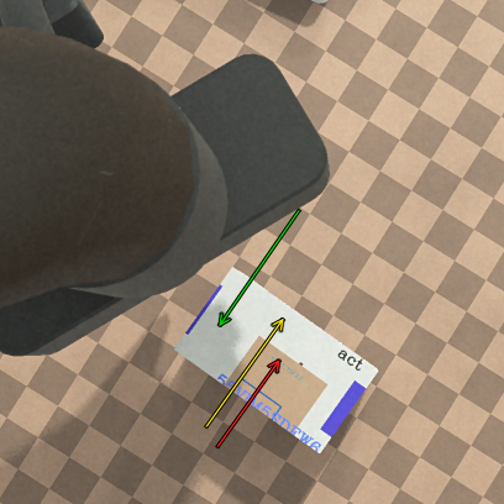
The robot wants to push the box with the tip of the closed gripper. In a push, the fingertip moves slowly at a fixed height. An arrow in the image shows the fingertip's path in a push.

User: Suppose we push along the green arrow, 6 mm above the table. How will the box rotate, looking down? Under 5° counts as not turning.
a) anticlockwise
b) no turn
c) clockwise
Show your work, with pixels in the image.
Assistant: The push goes from [299, 210] to [220, 324].
In the image, it goes mostly down.
The center of mass is at [280, 359].
The push's line passes left of the center of mass.
Pushing down, left of the center of mass, turns it counterclockwise.
Answer: a
